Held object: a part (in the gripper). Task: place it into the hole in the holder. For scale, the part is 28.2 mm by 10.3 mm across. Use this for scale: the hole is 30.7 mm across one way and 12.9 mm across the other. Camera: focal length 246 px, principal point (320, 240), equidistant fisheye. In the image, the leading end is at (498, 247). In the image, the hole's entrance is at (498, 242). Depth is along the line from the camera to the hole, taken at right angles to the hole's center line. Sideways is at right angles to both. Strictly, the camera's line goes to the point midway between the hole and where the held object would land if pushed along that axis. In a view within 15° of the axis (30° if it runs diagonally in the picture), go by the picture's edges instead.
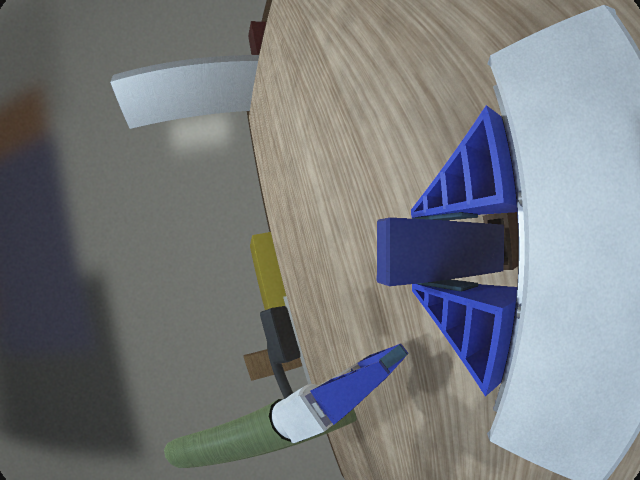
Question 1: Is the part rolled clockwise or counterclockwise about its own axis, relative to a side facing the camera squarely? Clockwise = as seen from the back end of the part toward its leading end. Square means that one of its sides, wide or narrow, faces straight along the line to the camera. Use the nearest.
Clockwise

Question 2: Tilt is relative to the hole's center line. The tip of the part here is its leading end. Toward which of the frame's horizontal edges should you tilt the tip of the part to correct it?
Toward the top edge

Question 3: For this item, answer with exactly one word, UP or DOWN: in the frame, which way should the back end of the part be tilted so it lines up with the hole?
DOWN

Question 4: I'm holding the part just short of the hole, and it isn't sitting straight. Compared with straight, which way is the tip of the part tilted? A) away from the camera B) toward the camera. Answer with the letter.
B

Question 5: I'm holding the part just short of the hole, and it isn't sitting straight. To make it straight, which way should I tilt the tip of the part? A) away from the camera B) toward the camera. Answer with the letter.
A

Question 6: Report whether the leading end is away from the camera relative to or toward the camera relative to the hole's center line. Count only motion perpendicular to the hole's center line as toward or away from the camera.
Toward

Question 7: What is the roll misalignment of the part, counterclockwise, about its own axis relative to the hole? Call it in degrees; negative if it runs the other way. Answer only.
-2

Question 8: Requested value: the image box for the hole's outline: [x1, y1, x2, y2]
[487, 218, 508, 265]

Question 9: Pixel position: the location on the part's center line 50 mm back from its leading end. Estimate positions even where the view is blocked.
(445, 249)

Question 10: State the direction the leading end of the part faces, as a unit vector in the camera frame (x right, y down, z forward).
[0.96, 0.00, 0.26]

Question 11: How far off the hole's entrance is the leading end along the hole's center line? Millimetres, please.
9.0 mm

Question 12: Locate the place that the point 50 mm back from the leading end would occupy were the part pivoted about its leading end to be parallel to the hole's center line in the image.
(454, 268)
